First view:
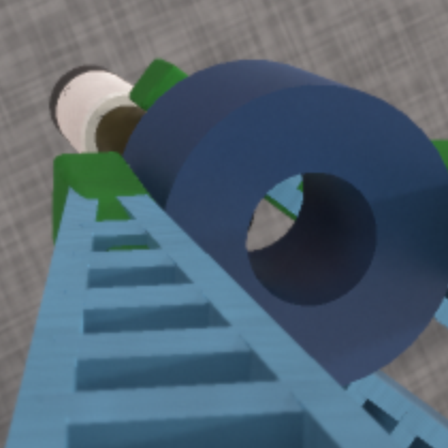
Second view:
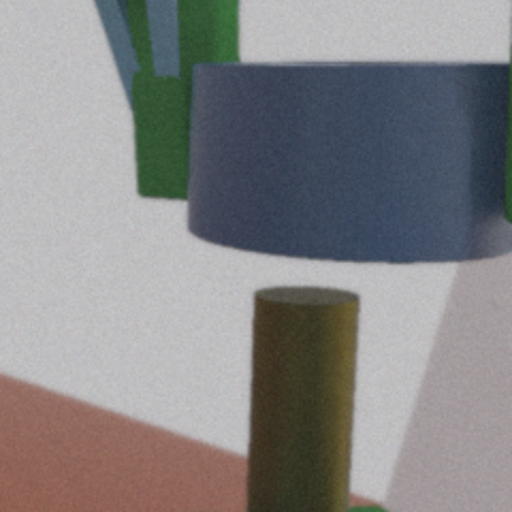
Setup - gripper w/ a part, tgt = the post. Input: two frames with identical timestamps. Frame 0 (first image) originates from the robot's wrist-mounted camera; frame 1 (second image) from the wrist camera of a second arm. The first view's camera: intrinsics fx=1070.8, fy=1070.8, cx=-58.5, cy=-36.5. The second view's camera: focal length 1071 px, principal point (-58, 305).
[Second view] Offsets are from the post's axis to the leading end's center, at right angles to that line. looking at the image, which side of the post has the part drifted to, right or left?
right
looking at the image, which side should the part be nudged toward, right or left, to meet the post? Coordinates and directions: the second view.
left
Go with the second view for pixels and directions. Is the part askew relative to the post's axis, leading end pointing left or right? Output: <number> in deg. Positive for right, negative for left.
-1
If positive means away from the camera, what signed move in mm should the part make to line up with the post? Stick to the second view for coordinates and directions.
-2 mm
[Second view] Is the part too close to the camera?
No.
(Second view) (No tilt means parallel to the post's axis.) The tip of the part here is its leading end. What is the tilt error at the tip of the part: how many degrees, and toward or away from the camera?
2° away from the camera
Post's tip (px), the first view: (213, 211)
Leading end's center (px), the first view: (246, 193)
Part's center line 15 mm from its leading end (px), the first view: (303, 233)
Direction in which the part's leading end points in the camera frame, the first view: [-0.11, -0.06, 0.99]
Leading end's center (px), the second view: (346, 234)
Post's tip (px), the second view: (306, 294)
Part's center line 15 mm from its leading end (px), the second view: (358, 84)
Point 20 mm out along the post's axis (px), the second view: (315, 95)
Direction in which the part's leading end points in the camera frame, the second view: [0.01, 0.97, 0.23]
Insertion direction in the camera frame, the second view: [0.02, 0.98, 0.20]
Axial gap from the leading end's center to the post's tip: 6 mm
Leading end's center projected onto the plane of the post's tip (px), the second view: (343, 291)
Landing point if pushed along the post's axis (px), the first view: (229, 180)
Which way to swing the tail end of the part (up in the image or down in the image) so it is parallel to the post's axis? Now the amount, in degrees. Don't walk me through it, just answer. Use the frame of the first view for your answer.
Up, 1°
